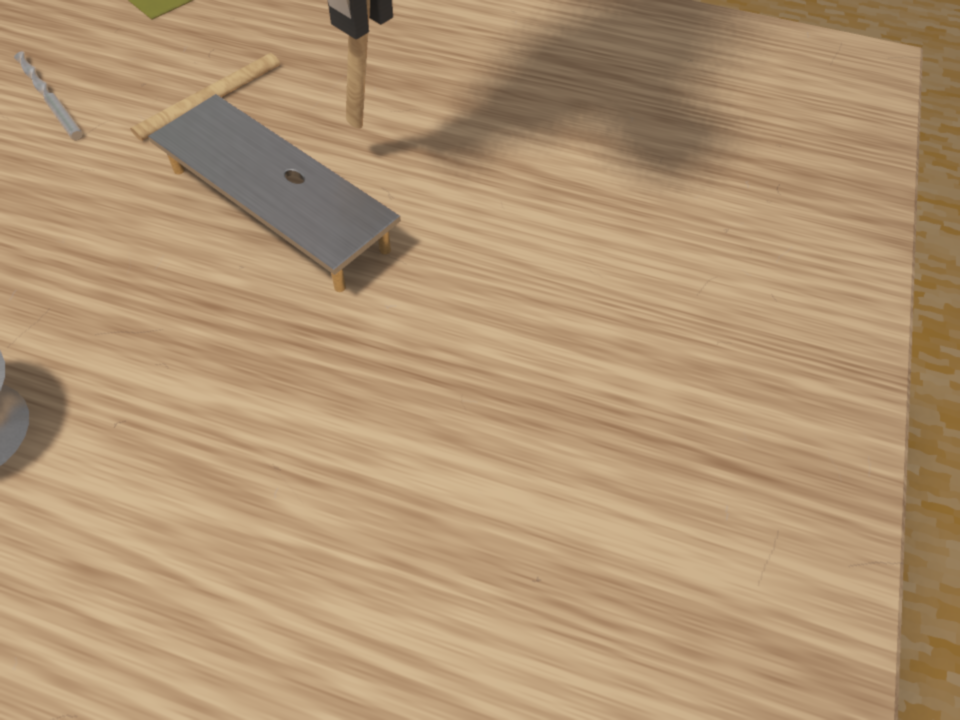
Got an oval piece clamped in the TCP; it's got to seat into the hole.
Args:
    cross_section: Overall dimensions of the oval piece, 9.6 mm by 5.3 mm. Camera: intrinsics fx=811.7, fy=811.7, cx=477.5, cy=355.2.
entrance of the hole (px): (294, 176)
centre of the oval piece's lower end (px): (354, 121)
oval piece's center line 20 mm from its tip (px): (355, 88)
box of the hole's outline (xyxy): [284, 169, 304, 183]
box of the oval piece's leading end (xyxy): [345, 114, 362, 128]
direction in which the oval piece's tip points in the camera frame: [-0.17, 0.45, 0.88]
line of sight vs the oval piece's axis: 42.9°
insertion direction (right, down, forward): [-0.02, 0.56, 0.83]
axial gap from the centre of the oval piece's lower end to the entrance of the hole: 1.0 mm
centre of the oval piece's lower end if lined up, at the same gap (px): (293, 174)
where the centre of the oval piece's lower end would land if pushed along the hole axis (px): (354, 123)
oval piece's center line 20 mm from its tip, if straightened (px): (349, 84)
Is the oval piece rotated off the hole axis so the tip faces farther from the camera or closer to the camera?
farther
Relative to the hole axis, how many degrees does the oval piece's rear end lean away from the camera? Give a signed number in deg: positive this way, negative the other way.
-8.0
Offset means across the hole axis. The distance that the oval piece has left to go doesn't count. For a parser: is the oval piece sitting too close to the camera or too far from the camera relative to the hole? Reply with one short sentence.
It is too far from the camera.
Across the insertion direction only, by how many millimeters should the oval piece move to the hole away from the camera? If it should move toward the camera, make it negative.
-28.5 mm
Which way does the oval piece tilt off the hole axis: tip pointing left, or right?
left
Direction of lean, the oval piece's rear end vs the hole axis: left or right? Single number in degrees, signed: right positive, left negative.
6.6
